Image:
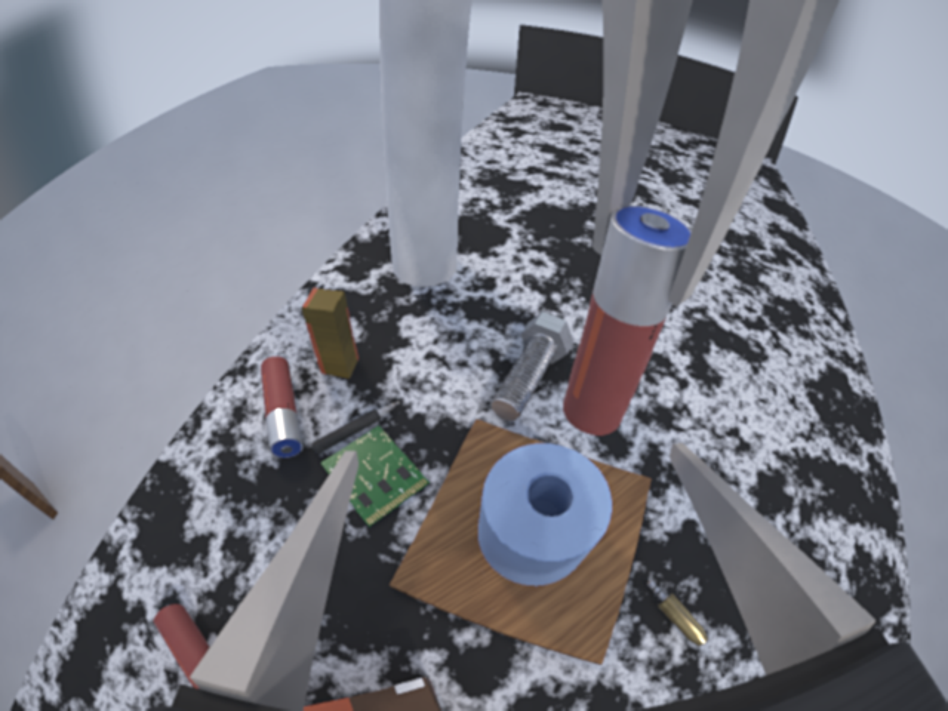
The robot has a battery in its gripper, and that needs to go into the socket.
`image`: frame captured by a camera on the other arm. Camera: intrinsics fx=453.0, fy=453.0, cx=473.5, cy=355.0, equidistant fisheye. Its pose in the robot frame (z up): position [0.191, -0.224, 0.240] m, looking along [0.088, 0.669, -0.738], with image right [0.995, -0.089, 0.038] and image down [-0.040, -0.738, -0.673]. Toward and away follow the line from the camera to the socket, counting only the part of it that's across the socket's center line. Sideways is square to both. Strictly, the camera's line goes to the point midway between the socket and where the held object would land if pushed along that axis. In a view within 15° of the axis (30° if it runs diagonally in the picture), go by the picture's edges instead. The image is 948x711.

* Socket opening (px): (551, 494)
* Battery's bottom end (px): (592, 410)
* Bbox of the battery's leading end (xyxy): [562, 387, 622, 436]
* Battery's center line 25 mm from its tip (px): (611, 358)
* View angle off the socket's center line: 27°
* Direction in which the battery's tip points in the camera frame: [-0.04, 0.70, 0.71]
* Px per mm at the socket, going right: 2.1
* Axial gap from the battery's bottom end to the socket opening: 68.9 mm
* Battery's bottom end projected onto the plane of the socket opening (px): (555, 496)
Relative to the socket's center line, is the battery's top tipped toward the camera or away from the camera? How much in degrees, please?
2° away
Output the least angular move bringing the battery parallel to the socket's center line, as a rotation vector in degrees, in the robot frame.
[2, 0, 0]
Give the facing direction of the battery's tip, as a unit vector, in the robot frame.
[0.00, -0.04, -1.00]
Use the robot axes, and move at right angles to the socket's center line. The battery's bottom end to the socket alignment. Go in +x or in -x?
-x
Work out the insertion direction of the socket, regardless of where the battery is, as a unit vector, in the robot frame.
[0.00, 0.00, -1.00]
